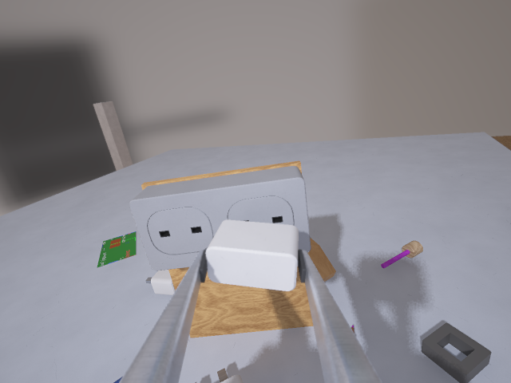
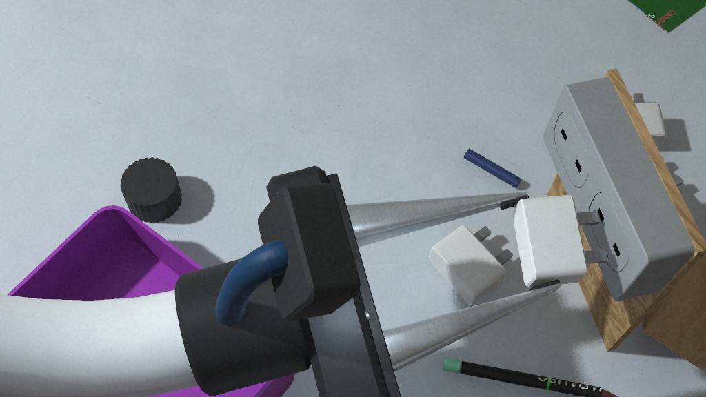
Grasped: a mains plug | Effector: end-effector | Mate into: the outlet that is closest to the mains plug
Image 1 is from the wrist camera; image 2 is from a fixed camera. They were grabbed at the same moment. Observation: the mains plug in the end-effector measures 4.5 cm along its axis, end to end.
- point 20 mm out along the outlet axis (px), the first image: x=260, y=237
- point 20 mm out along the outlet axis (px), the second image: x=574, y=240
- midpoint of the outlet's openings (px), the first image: x=260, y=221
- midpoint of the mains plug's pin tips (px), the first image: x=263, y=225
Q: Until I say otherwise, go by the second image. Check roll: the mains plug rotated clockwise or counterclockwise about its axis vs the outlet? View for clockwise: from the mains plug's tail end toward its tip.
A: clockwise
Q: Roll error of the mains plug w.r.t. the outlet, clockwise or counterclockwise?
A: clockwise
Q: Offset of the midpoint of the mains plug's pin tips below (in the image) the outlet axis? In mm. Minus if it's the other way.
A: 1.4
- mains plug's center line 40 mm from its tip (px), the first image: x=251, y=264
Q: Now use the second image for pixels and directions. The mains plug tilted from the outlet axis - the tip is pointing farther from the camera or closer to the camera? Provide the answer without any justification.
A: closer
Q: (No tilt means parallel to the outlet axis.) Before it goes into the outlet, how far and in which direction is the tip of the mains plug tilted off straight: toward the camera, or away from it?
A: 4° toward the camera
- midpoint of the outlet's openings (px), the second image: x=608, y=232
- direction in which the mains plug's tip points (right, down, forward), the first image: [0.17, -0.38, 0.91]
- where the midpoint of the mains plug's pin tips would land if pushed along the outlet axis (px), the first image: x=262, y=222
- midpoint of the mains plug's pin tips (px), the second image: x=602, y=236
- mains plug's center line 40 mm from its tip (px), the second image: x=531, y=242
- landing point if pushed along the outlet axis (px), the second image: x=609, y=234
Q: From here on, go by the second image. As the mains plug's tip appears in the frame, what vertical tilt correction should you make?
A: Tip tilted up
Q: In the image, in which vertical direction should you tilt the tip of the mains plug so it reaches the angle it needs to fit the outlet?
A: Up
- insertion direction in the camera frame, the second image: [0.97, -0.21, 0.15]
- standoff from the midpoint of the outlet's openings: 3.8 mm
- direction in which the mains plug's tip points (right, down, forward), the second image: [0.99, -0.08, 0.08]
